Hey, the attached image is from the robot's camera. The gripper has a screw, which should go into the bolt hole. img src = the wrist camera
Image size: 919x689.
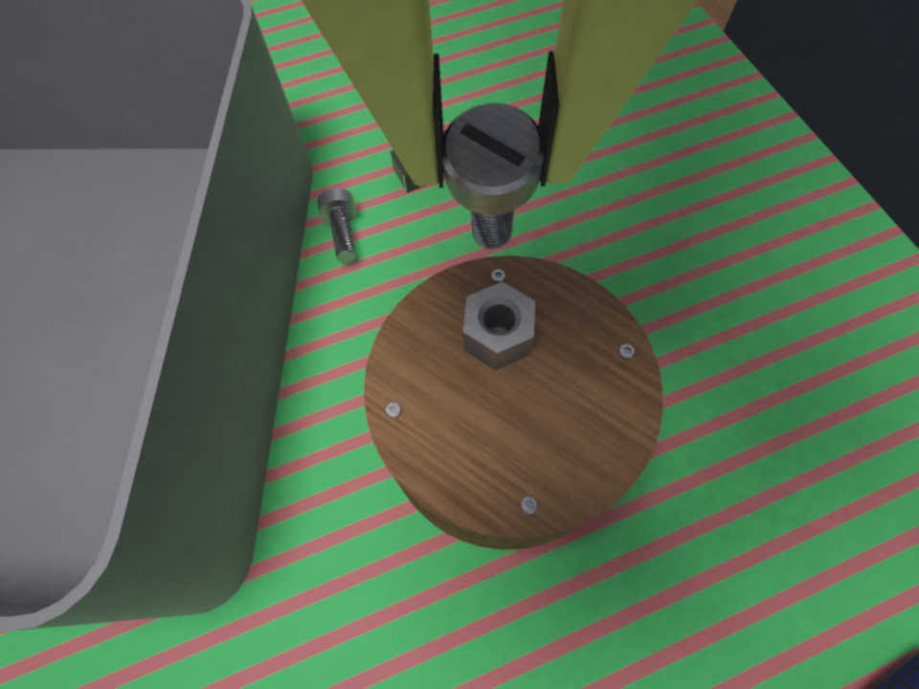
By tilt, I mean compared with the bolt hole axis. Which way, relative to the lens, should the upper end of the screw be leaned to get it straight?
Away from the lens
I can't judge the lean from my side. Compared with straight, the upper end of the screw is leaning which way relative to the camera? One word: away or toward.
toward
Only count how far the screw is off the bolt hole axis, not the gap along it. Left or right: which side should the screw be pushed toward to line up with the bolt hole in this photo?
right
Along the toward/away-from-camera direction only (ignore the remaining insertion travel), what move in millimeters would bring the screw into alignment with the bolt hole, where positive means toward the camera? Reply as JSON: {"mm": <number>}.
{"mm": -3.4}
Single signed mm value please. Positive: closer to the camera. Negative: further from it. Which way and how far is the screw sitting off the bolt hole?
3.4
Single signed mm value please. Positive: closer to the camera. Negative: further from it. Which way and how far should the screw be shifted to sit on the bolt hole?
-3.4
